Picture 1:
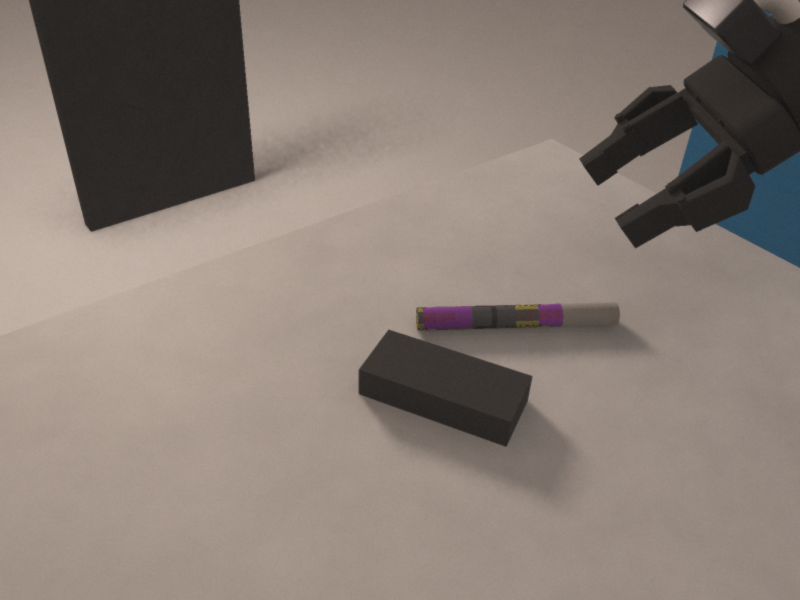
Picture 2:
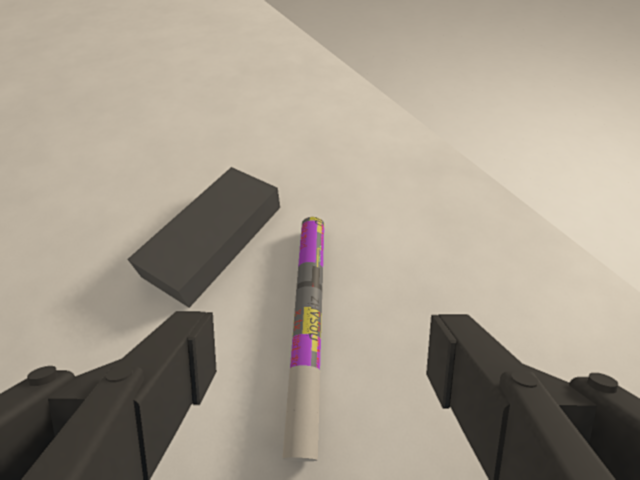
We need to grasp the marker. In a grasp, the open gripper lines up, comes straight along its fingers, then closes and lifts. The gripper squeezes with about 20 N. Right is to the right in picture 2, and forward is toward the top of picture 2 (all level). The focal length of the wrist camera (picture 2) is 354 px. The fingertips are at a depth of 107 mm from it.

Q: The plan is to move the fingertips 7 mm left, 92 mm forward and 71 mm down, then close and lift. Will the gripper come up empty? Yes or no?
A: Yes

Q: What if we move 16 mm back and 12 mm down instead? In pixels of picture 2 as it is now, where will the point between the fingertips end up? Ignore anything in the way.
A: [321, 409]

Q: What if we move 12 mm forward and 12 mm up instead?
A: [321, 289]

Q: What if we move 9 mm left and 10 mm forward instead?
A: [294, 313]
